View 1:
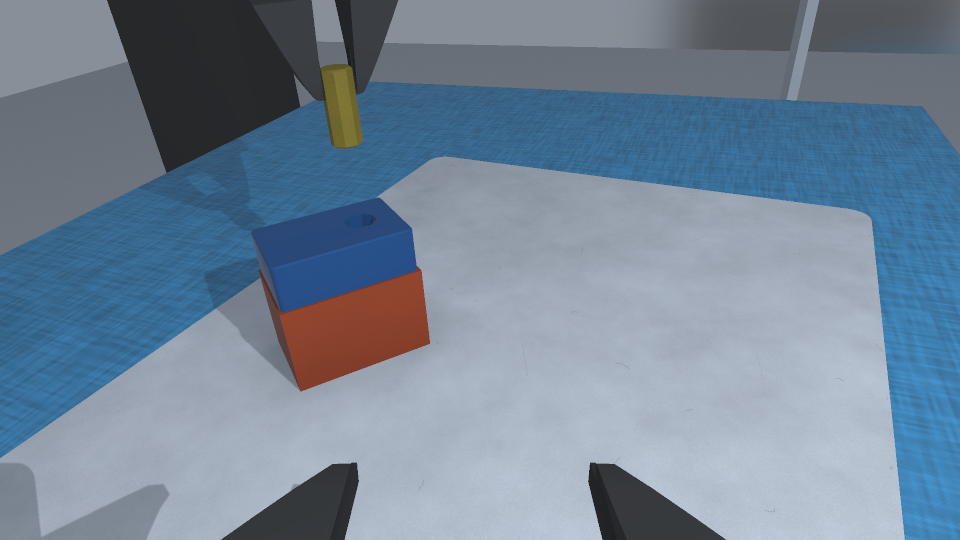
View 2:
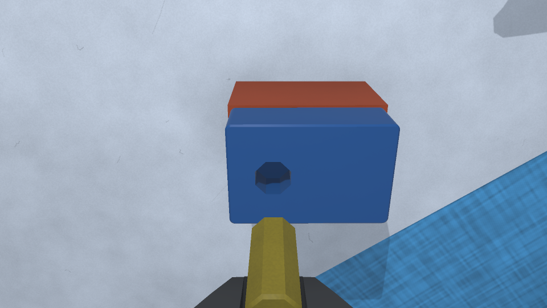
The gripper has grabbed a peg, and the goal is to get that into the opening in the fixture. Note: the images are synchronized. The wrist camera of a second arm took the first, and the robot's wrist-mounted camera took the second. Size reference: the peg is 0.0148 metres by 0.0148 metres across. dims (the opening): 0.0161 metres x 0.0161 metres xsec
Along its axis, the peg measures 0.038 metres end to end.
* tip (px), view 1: [347, 144]
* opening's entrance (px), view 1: [360, 220]
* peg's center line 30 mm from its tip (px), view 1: [337, 83]
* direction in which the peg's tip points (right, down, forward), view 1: [0.05, 0.85, 0.52]
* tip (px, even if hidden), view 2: [273, 234]
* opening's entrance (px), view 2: [273, 178]
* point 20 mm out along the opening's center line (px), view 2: [273, 200]
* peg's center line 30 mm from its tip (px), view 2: [273, 296]
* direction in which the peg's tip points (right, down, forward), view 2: [0.00, -0.40, 0.92]
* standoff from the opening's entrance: 43.3 mm
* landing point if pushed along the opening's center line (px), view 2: [272, 178]
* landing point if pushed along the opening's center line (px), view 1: [360, 220]
